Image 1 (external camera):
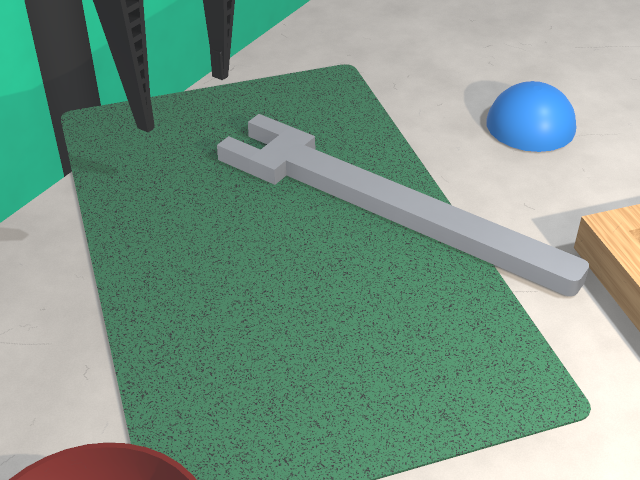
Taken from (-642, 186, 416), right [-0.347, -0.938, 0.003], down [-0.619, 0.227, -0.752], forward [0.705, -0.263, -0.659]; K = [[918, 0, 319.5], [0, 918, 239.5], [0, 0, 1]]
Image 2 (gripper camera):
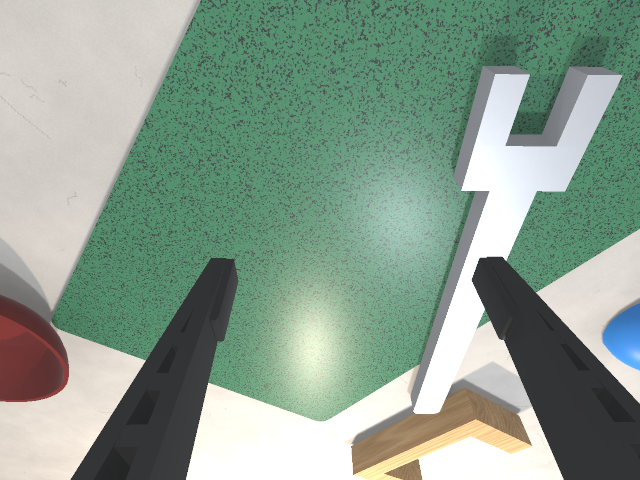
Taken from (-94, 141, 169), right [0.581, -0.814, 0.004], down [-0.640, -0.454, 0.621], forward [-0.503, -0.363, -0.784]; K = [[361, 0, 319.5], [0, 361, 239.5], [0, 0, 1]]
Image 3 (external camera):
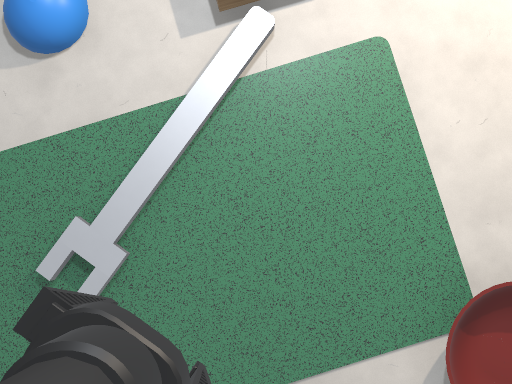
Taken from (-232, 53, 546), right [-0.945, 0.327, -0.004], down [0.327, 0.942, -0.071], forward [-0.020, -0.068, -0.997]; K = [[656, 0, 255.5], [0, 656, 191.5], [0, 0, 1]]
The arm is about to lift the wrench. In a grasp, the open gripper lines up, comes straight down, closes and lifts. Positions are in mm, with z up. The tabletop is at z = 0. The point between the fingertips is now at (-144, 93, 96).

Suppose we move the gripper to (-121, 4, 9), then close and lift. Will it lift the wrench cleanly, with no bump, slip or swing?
No
